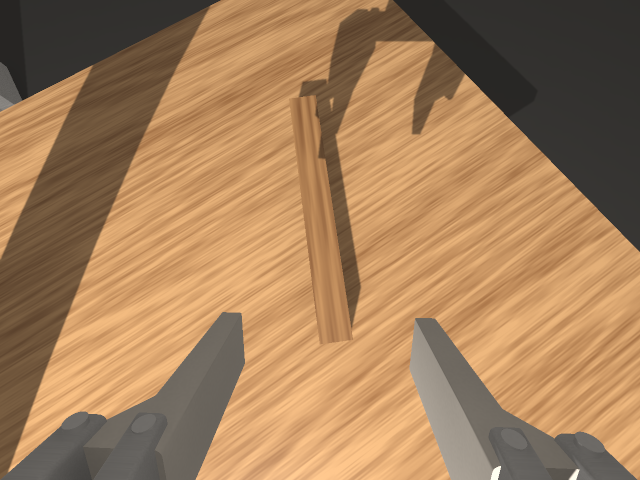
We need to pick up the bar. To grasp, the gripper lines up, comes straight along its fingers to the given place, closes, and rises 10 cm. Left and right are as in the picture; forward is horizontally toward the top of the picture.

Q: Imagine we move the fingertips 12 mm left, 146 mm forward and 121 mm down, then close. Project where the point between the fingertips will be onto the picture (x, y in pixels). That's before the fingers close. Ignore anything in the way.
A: (313, 164)

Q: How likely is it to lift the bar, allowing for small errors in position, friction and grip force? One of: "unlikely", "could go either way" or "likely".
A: likely

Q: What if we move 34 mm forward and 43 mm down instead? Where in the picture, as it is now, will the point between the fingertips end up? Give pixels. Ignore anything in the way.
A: (326, 272)

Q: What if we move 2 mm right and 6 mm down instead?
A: (331, 340)
